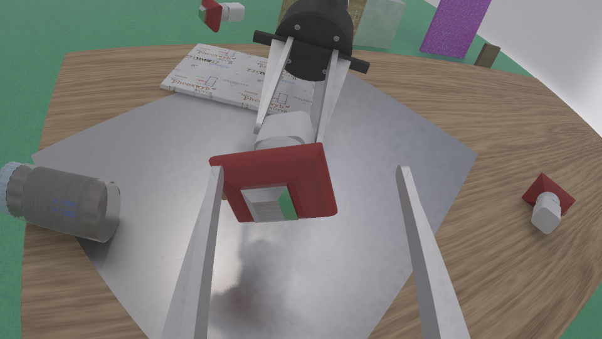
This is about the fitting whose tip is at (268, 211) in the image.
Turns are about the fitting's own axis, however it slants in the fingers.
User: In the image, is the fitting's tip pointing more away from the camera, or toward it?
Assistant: Toward

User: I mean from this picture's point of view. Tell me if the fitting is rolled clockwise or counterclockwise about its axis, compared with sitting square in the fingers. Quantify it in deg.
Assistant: 28° counterclockwise
